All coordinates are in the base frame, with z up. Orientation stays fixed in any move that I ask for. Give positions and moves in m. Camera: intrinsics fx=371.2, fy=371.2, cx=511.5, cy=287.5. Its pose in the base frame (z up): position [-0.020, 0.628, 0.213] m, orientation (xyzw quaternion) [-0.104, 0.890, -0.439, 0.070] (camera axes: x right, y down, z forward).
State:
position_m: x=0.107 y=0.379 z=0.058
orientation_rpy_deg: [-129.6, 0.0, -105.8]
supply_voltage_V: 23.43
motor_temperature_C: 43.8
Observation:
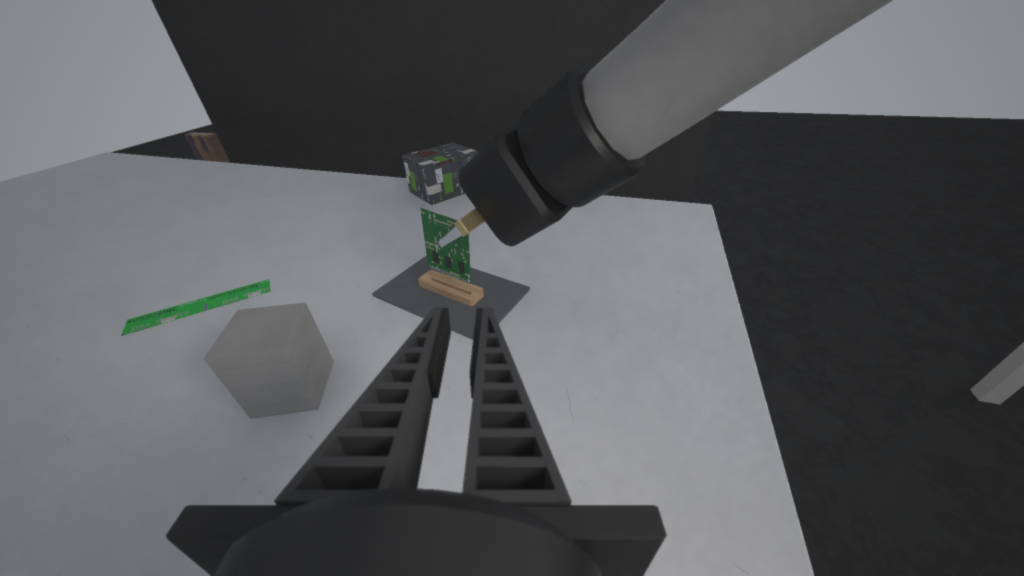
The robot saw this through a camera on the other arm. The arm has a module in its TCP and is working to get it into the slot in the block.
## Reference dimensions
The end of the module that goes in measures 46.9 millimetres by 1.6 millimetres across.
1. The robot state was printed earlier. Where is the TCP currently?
x=0.107 y=0.379 z=0.058
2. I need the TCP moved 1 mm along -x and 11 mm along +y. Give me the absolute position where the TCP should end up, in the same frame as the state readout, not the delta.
x=0.106 y=0.390 z=0.058
